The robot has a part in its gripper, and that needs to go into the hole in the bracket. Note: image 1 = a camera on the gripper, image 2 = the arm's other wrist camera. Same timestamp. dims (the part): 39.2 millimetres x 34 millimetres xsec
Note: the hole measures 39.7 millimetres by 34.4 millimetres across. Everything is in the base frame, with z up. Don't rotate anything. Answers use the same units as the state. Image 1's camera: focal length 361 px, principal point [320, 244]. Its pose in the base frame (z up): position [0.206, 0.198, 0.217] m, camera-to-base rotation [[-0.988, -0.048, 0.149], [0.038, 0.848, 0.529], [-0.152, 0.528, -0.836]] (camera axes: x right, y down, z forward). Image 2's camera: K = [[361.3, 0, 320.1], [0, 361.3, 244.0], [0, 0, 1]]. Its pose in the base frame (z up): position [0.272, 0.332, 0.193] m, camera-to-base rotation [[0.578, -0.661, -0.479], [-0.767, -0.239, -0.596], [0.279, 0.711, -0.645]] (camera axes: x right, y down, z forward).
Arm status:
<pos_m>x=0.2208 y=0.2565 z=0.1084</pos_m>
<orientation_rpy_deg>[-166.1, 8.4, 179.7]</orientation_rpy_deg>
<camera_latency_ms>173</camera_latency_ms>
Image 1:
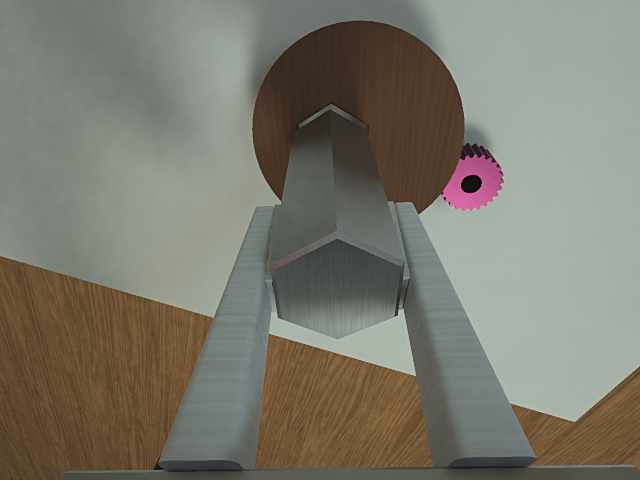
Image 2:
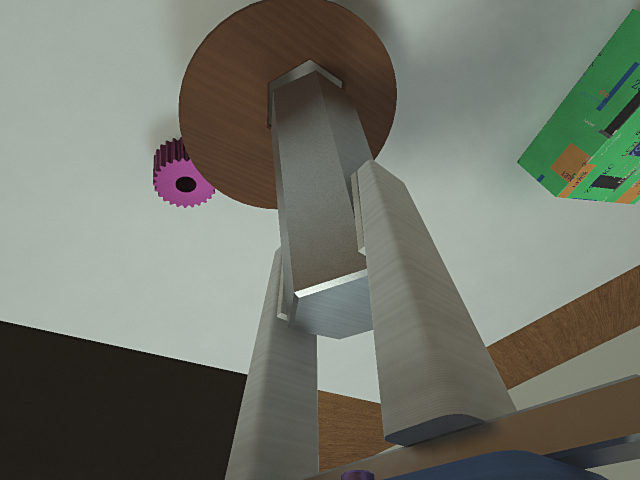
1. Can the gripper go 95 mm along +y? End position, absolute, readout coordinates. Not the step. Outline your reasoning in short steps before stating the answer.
Now at x=0.2208 y=0.2565 z=0.1084
Move by x=0.0000 y=0.0950 z=0.0000
x: 0.2208 + 0.0000 = 0.2208
y: 0.2565 + 0.0950 = 0.3515
z: 0.1084 + 0.0000 = 0.1084
Answer: x=0.2208 y=0.3515 z=0.1084
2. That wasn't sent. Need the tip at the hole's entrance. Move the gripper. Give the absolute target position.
x=0.2208 y=0.2564 z=0.1022
